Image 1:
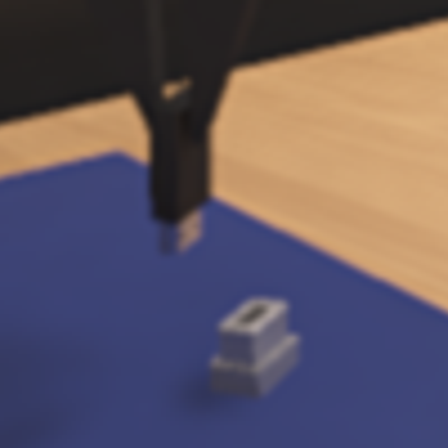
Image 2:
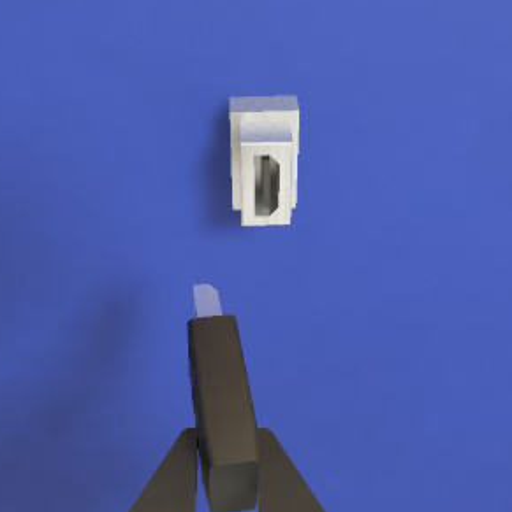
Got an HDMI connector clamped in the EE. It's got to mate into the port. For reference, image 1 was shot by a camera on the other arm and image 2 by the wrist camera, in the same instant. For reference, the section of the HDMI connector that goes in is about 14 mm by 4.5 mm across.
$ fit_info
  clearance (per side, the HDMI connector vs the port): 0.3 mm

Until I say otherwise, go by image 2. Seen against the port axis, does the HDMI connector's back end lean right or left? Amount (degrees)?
8 deg right
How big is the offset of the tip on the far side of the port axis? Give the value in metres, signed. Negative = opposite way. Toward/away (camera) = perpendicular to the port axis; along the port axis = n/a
0.013
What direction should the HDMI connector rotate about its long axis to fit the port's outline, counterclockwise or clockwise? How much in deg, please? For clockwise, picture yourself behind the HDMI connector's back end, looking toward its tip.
2 deg counterclockwise
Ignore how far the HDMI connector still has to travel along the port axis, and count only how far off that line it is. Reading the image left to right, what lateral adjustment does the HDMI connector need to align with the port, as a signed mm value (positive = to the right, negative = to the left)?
+12 mm
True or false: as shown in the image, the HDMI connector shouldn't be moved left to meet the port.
True
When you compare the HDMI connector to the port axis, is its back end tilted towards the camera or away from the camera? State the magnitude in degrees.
6 deg away
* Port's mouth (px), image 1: [252, 314]
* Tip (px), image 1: [181, 243]
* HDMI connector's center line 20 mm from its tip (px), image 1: [180, 166]
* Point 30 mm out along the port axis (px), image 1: [248, 200]
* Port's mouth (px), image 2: [266, 186]
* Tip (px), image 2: [205, 309]
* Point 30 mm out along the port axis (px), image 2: [275, 280]
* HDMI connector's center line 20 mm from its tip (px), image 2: [219, 397]
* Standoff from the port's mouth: 0.022 m
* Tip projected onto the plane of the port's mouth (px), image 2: [208, 239]
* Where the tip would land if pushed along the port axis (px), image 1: [187, 327]
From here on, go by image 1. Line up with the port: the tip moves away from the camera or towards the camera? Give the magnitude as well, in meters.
0.005 m away
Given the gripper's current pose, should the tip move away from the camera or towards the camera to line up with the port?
Away
